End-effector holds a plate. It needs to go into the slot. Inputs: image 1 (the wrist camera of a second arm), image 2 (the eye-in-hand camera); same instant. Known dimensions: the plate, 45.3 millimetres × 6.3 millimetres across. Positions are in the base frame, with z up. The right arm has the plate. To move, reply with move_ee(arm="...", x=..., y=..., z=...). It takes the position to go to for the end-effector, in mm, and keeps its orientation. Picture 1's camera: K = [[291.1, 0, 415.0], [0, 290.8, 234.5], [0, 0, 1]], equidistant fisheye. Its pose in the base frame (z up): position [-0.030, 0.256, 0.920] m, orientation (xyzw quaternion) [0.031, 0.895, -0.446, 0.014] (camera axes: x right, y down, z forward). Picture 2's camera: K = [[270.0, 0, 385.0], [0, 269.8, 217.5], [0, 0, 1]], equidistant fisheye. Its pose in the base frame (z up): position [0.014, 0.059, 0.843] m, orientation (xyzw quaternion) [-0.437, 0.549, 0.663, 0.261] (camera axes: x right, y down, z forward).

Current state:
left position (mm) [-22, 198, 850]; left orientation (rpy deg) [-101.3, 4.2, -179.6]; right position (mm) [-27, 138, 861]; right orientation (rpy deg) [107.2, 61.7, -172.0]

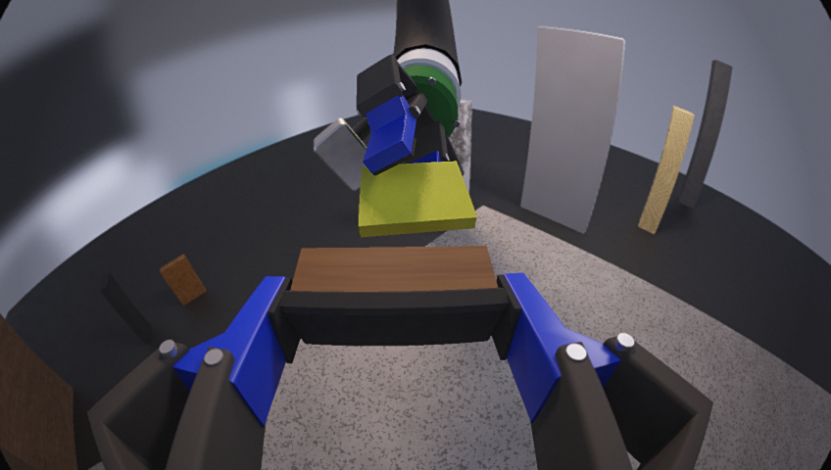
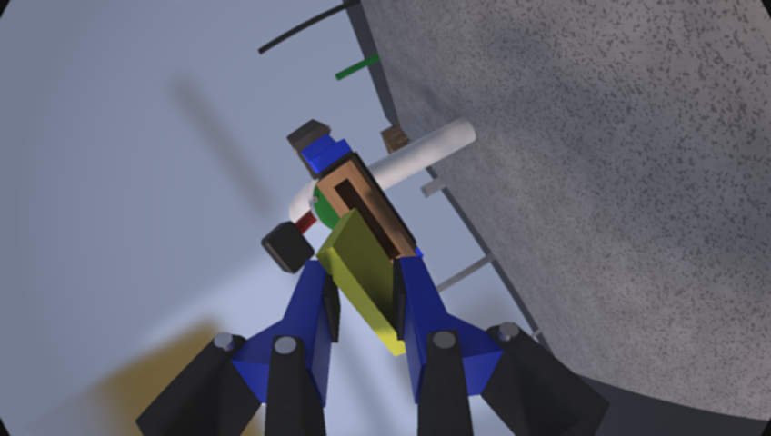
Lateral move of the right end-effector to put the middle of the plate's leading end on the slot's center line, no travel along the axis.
move_ee(arm="right", x=-18, y=138, z=861)
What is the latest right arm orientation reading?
[107.2, 61.7, -172.0]
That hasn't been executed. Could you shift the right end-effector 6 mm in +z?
move_ee(arm="right", x=-27, y=138, z=867)
